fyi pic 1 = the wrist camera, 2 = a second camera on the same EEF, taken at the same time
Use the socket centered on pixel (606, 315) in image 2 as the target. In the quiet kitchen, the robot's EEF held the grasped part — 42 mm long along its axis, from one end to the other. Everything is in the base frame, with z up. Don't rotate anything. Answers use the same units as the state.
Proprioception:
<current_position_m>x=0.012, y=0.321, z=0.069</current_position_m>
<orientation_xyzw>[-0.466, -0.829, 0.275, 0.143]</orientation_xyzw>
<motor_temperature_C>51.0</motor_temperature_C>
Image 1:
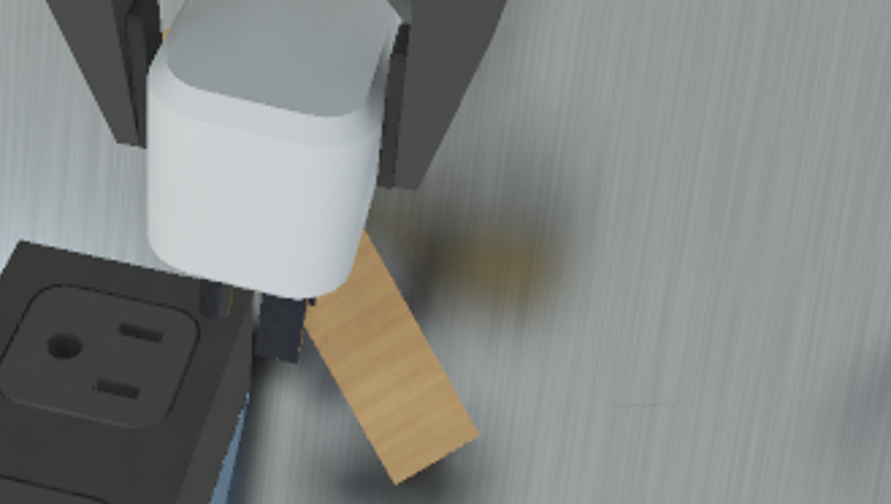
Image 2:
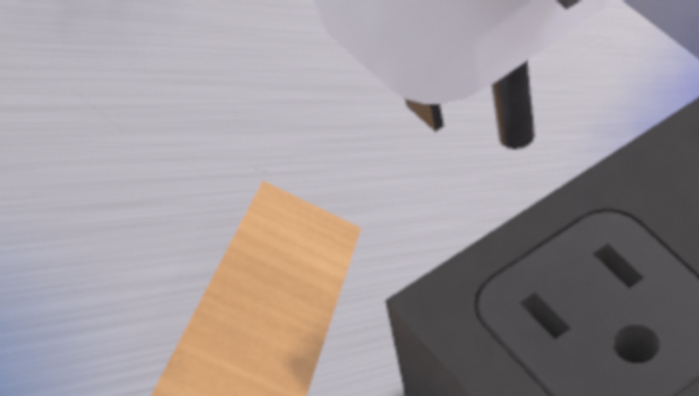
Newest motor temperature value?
51.0 C

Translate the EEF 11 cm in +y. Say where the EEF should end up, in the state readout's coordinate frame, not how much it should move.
x=0.012, y=0.431, z=0.069
